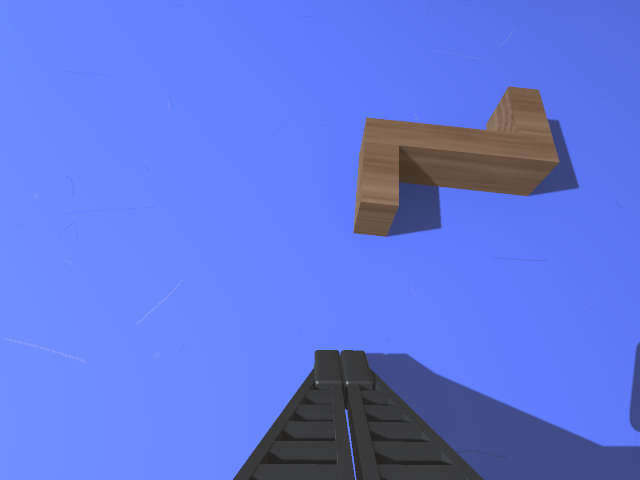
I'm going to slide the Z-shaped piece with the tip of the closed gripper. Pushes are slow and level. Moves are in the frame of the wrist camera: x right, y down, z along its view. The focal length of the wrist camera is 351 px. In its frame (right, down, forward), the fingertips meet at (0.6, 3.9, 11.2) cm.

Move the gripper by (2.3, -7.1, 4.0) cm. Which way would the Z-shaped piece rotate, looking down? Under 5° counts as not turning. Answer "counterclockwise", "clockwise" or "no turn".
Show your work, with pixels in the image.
The push goes from (339, 362) to (387, 166).
In the image, it goes mostly up.
The center of mass is at (450, 158). Projected to the push's height, it's at (452, 153).
The push's line passes left of the center of mass.
Pushing up, left of the center of mass, turns it clockwise.
Answer: clockwise
